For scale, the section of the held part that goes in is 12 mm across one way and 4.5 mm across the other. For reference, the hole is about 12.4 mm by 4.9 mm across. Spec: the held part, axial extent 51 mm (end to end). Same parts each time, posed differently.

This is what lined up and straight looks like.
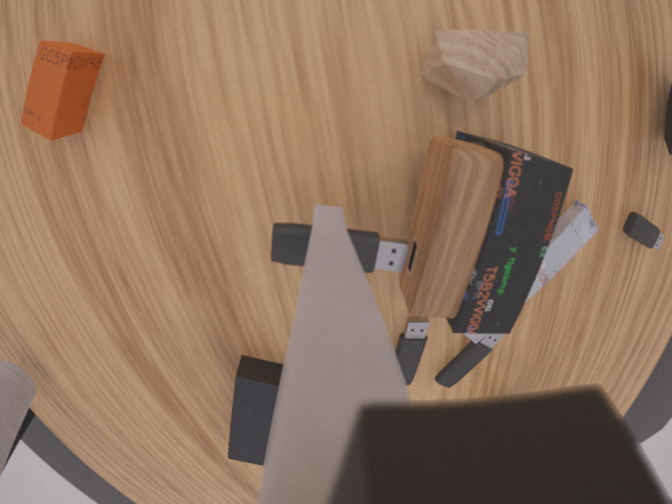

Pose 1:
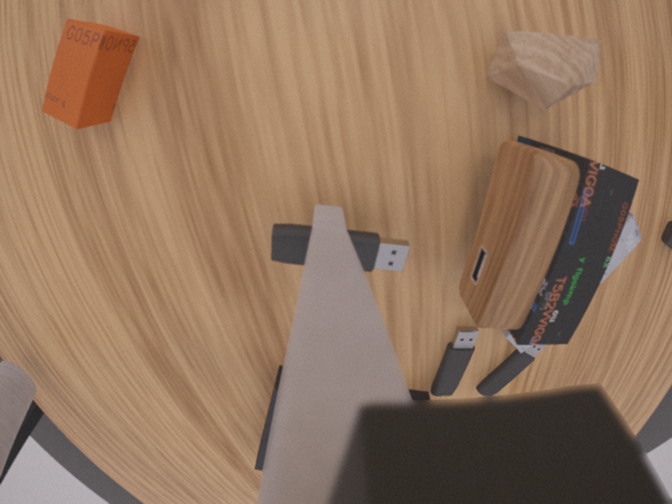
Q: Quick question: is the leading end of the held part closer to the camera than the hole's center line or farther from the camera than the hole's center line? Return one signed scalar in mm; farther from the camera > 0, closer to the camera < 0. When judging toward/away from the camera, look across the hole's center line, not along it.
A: +12.3
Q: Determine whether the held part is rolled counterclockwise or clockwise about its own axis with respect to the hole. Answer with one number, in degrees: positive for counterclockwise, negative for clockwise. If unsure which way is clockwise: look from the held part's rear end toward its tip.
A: -10
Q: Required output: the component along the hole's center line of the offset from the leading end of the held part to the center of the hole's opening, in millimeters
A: 25.8

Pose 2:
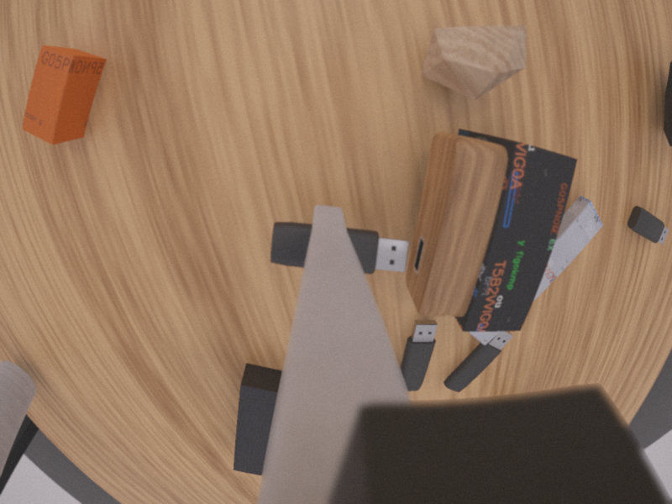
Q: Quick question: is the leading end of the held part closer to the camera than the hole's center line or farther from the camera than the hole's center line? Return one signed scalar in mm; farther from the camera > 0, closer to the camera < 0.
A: +2.5
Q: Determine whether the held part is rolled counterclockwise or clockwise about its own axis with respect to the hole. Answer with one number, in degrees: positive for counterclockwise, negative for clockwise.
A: +18
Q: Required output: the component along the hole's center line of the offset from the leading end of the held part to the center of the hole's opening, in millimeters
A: 4.6

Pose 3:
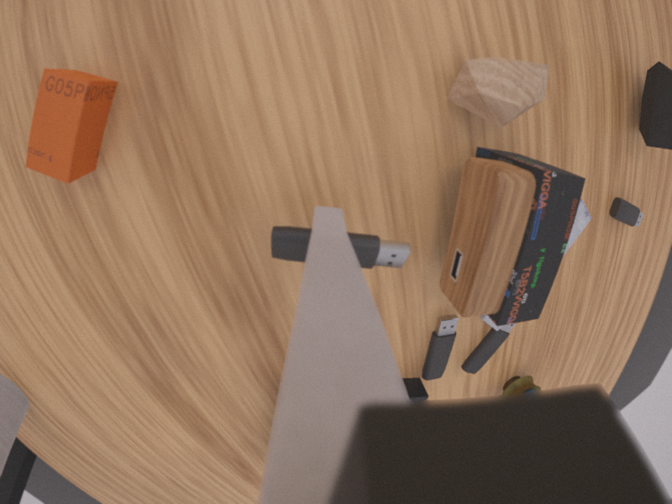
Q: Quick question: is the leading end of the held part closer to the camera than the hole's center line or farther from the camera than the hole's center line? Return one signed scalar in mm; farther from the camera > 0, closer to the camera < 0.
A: -7.4
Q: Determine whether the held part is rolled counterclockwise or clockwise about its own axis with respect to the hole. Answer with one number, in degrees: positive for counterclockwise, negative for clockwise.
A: -31
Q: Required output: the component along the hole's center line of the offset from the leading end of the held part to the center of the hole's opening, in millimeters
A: 27.5
